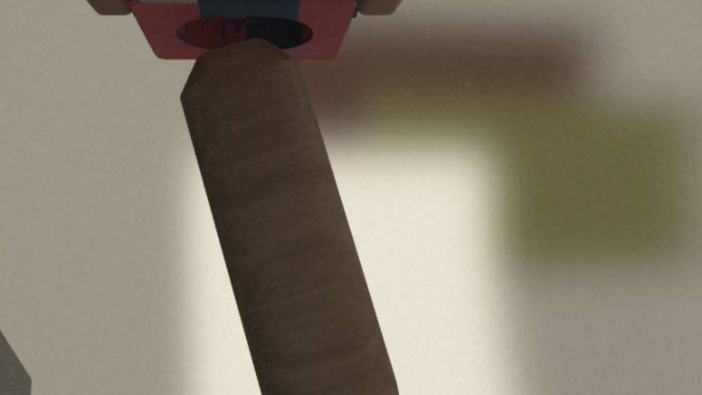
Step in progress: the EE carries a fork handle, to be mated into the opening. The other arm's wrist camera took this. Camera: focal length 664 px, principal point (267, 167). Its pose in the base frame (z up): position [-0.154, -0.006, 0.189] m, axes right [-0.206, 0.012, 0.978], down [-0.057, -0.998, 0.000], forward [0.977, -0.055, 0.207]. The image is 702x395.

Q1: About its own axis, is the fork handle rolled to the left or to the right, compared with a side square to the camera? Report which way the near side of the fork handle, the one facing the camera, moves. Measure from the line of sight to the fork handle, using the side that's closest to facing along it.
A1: Right
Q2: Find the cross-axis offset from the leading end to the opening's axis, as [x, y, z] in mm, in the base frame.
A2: [-1.3, 0.2, 1.4]
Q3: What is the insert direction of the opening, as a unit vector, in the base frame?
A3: [0.20, 0.98, 0.03]
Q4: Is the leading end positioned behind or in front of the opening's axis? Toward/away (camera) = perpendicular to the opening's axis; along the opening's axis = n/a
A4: Behind
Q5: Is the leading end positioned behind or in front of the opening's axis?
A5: Behind
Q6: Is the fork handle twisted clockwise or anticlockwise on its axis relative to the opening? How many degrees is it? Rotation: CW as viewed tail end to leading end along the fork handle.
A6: Clockwise, 1°
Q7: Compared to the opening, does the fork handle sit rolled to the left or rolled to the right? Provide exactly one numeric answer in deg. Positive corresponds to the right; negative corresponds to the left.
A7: 1
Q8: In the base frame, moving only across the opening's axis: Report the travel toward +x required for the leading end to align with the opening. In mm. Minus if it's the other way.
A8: -1.3
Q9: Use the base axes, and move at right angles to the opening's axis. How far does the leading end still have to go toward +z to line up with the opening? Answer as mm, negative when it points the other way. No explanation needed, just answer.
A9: 1.4
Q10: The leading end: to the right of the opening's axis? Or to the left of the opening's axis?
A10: Left
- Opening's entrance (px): (244, 35)
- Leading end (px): (231, 52)
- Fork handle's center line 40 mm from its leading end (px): (324, 370)
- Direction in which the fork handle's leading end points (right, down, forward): [-0.28, -0.95, 0.14]
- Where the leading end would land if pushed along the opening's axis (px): (232, 37)
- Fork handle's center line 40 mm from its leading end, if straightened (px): (229, 384)
